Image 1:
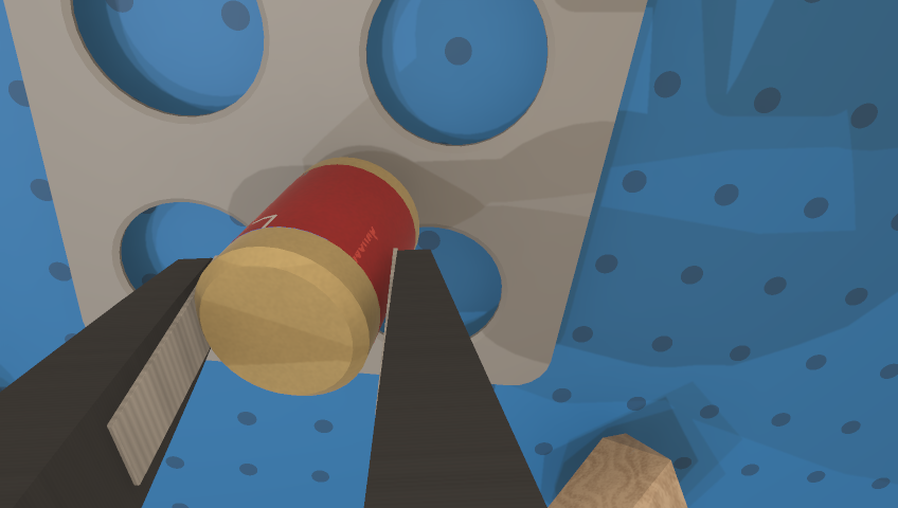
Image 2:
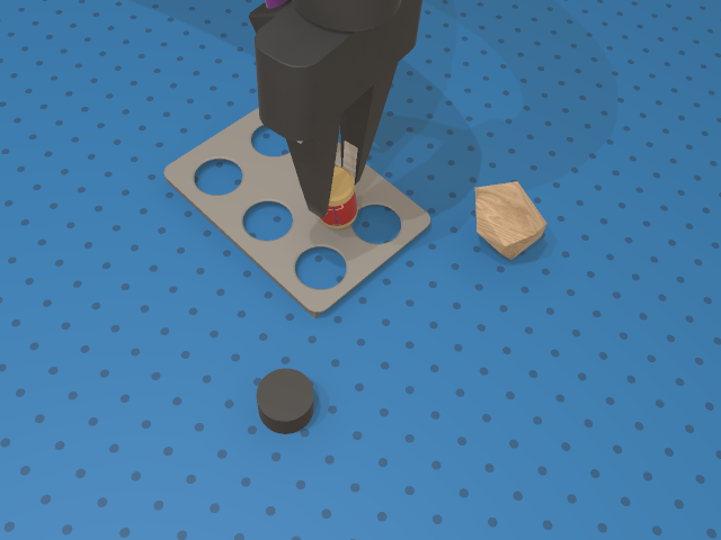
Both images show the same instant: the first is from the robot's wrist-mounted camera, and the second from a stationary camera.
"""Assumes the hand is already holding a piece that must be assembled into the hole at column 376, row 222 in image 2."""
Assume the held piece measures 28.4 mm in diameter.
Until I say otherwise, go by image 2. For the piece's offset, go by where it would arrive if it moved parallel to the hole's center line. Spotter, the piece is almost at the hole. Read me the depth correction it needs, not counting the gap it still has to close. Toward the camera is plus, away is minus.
+1 mm
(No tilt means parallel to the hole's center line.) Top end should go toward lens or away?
away
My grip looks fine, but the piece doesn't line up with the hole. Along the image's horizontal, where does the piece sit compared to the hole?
To the left of it.
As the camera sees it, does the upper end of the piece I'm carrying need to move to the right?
Yes
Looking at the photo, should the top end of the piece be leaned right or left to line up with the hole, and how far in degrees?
Right, 6°
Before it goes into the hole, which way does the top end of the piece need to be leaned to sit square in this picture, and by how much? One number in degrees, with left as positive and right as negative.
-6°
